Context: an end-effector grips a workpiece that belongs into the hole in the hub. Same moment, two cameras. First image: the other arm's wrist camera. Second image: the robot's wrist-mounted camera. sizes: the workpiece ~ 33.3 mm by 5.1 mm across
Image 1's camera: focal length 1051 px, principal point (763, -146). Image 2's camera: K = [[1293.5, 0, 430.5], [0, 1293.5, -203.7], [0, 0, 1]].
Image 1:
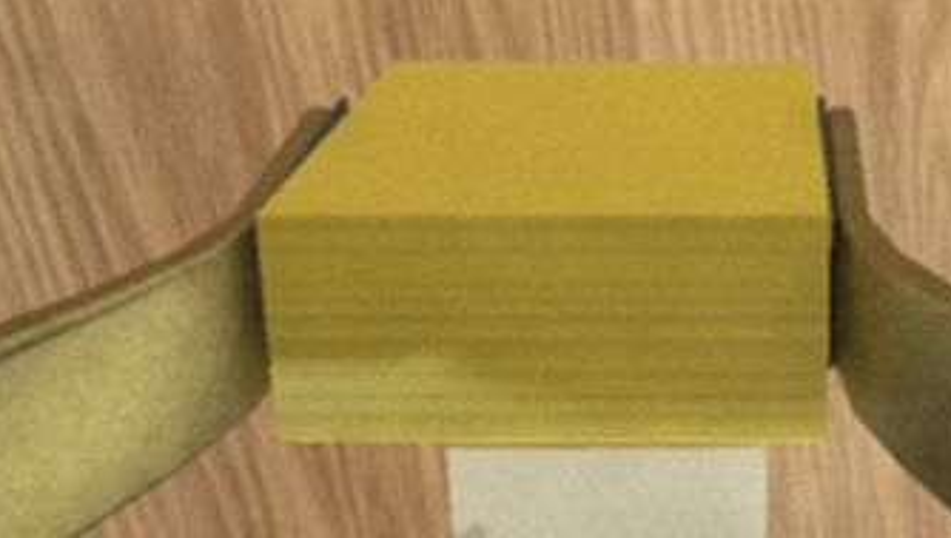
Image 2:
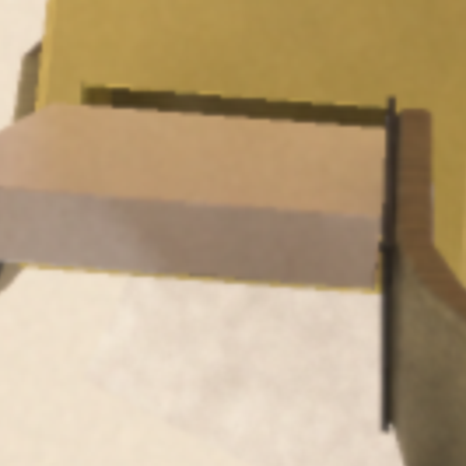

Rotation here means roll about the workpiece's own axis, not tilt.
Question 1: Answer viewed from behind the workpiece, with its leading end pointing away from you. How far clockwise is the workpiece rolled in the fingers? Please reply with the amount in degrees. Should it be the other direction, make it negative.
4
